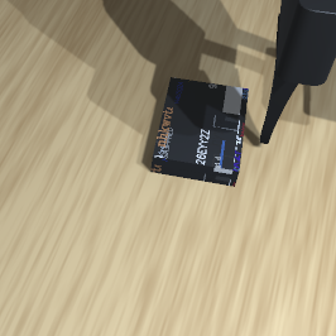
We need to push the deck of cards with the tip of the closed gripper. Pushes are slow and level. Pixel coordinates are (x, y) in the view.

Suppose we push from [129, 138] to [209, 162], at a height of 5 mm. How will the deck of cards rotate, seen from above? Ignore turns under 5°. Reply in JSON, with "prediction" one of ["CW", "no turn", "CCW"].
{"prediction": "CCW"}
